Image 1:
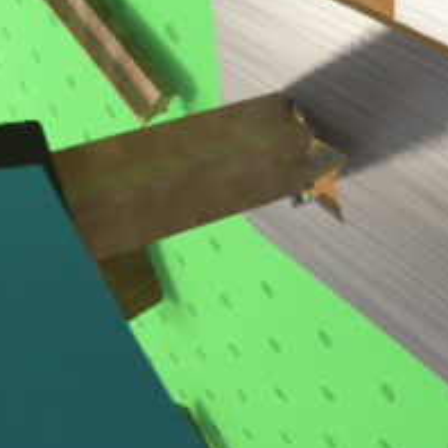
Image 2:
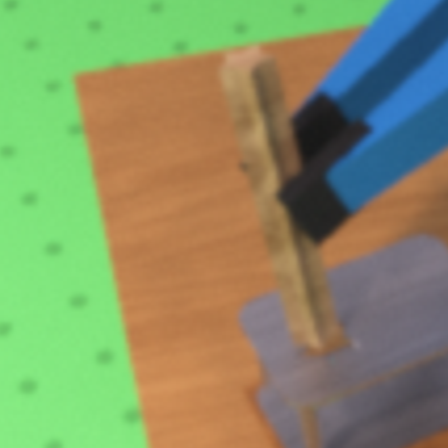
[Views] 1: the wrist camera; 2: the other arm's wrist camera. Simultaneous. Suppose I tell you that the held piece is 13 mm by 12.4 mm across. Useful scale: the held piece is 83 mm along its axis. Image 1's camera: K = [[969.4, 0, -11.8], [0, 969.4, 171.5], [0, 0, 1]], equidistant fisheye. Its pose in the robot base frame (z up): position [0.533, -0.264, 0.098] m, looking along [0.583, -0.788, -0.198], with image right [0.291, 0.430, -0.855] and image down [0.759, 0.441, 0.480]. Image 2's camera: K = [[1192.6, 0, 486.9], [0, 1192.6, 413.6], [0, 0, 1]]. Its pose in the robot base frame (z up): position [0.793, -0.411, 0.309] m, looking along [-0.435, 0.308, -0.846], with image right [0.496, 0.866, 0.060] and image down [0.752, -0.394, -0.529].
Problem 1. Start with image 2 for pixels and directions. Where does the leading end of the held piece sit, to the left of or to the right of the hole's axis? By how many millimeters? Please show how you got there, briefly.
Tip at (315, 335), hole at (327, 342)
Gap along the axis ≈ 1.3 mm
Pushed straight in, it lands at (316, 338)
Its miss has a component of 10.6 px to the left
Scale that way ≈ 3.66 px/mm
Offset = 10.6 / 3.66 = 2.9 mm
Answer: 2.9 mm left
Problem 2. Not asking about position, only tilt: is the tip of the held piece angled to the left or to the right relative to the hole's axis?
Right
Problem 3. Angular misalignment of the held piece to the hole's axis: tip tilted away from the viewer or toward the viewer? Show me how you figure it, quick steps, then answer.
If it were straight, the held piece would be seen about 42° from end-on
It's seen about 51° from end-on
Its rear end leans 51 - 42 = 9° away from the viewer, so its tip points toward the viewer
Answer: Toward
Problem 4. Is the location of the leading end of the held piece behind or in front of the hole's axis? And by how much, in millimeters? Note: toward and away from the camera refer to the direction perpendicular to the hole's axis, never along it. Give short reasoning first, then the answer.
Image 2: tip at (315, 335), hole at (327, 342)
Image 1: tip at (287, 143), hole at (306, 165)
Let g be the gap along the axis, d the offset away from image 2's camera, and s the offset to the right in image 2
s ≈ -2.9 mm
In image 2 it looks 2.3 mm out along the axis: 0.66 g + 0.75 d = 2.3
In image 1 it looks 0.8 mm out along the axis: 0.85 g - 0.47 d - 0.25 s = 0.8
Solving: g = 1.2 mm, d = 2.0 mm
Answer: 2.0 mm behind
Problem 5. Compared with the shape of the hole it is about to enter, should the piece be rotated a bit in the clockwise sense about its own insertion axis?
Yes
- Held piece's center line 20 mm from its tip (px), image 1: (157, 183)
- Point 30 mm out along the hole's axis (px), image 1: (109, 267)
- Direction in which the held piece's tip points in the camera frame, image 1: [0.91, -0.24, 0.34]
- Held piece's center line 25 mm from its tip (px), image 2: (297, 262)
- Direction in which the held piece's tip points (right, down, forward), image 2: [0.09, 0.71, 0.70]
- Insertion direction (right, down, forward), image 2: [-0.01, 0.61, 0.79]
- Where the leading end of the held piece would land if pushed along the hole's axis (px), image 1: (295, 139)
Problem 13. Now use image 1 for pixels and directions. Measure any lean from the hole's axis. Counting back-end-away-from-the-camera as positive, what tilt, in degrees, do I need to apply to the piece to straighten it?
6 degrees
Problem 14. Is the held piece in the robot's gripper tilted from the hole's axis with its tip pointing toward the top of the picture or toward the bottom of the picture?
Down
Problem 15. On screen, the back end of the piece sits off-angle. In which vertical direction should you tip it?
Down
